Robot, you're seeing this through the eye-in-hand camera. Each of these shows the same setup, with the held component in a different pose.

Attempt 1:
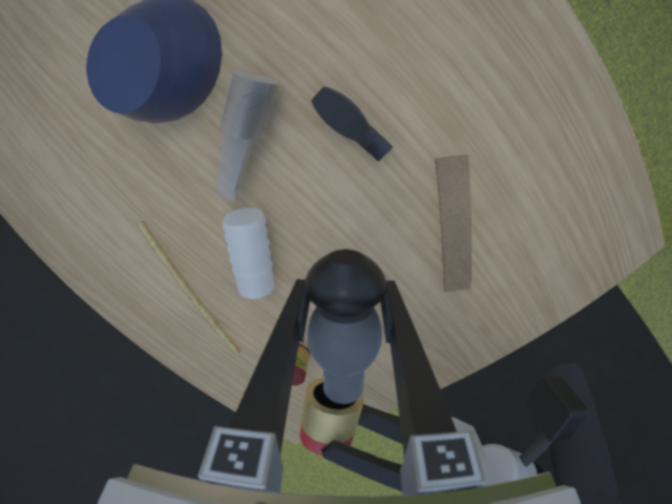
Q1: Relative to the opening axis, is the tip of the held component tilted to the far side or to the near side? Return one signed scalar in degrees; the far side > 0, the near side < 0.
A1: 9
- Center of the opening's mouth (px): (334, 394)

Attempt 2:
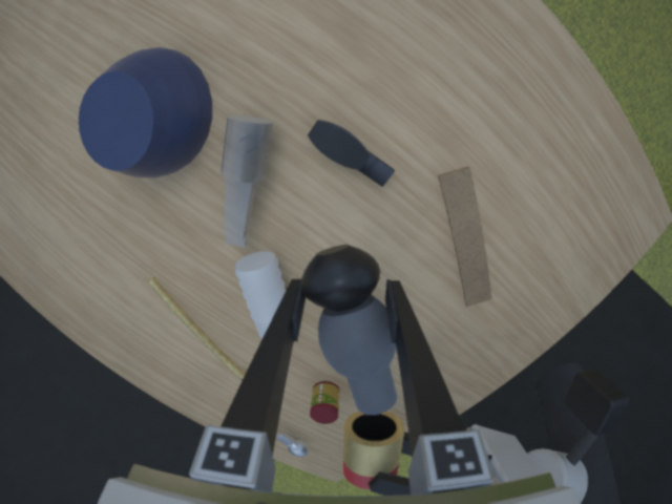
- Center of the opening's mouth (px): (374, 426)

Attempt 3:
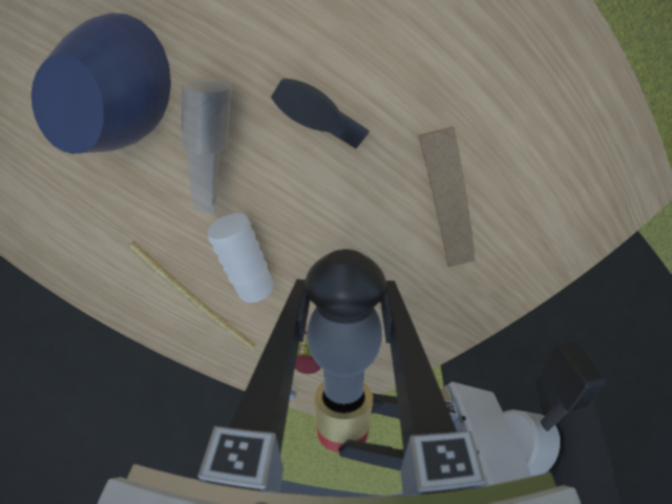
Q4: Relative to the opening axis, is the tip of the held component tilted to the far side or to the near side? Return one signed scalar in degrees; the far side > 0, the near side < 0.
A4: 0
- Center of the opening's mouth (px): (343, 396)

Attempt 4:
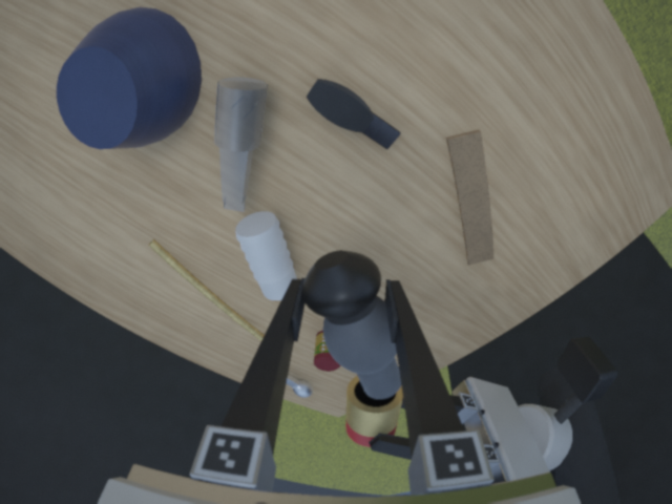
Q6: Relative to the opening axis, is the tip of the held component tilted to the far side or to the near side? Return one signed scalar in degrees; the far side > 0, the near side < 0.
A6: 4
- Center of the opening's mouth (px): (375, 391)

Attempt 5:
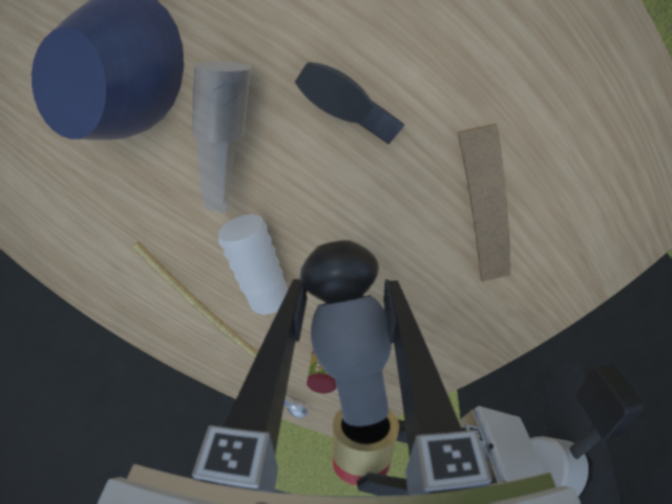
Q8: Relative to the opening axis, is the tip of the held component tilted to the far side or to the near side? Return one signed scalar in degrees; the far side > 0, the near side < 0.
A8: -26
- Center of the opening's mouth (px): (365, 424)

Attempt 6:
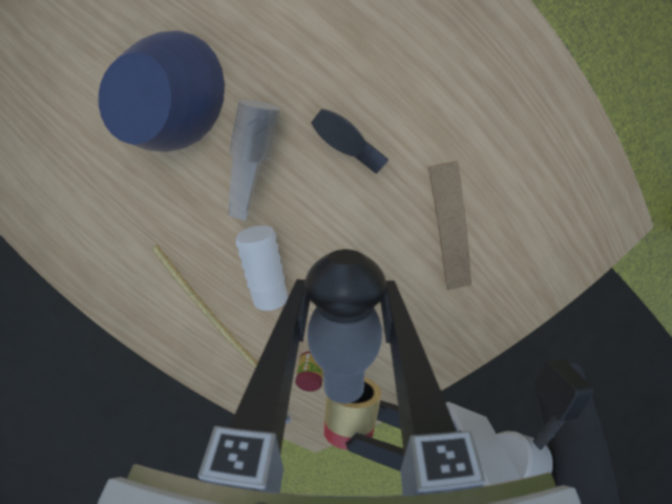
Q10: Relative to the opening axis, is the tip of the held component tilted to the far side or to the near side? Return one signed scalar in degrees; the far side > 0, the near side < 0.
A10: 11
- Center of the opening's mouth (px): (354, 390)

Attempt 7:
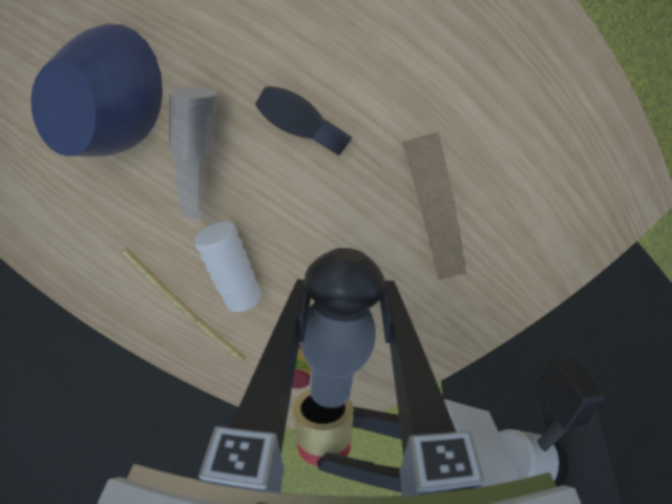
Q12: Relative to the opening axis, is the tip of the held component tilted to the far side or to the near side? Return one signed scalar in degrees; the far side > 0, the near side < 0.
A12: 0
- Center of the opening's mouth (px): (322, 407)

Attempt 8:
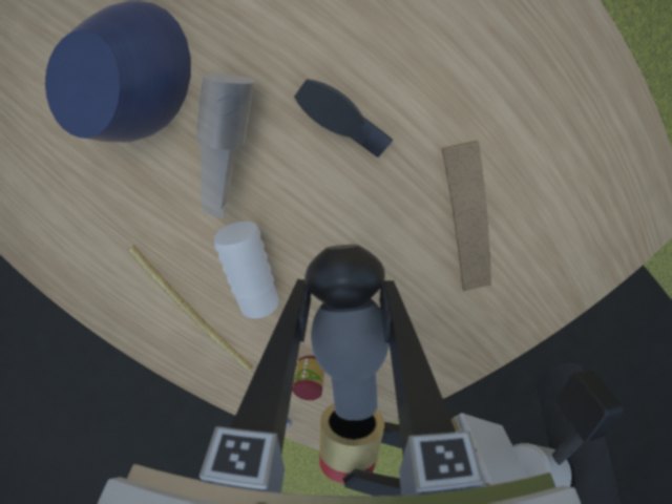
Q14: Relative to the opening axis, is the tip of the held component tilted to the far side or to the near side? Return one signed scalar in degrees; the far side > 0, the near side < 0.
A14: -11
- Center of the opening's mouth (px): (352, 421)
